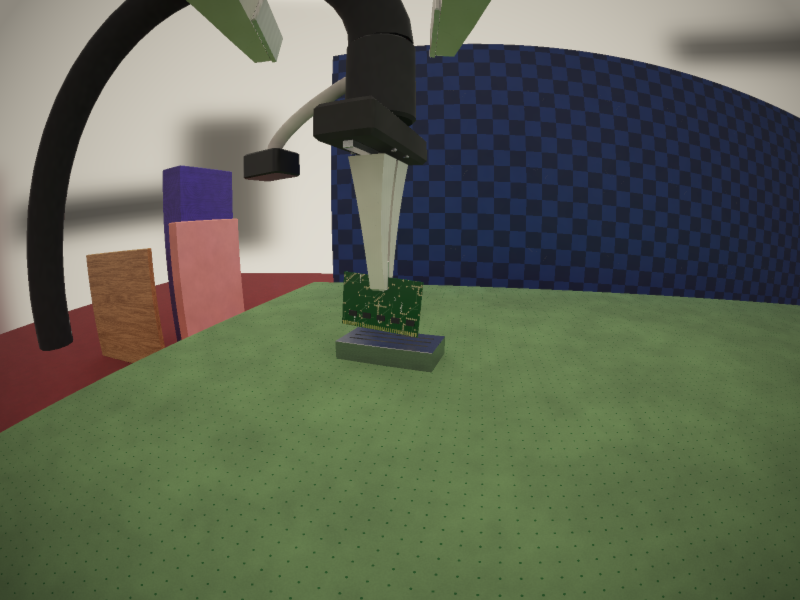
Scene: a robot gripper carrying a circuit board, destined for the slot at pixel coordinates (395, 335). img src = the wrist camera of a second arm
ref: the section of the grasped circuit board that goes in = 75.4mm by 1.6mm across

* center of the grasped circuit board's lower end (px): (378, 330)
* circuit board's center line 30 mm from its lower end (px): (380, 299)
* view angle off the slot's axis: 71.6 degrees
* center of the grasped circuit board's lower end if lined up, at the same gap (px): (395, 325)
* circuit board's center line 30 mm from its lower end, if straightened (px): (378, 298)
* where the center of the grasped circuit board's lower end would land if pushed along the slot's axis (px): (378, 339)
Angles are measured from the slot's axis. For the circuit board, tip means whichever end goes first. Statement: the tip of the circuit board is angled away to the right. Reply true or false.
false
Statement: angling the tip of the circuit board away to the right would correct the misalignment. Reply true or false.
true
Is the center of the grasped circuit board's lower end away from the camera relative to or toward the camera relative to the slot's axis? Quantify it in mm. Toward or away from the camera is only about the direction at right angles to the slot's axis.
Hard to tell from this view: somewhere between 18.0 mm toward and 4.0 mm toward. I'd look again from closer, or from another side.
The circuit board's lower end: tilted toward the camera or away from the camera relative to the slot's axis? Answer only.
away
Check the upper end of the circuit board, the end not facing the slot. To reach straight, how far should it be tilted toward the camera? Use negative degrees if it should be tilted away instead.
-1.9°
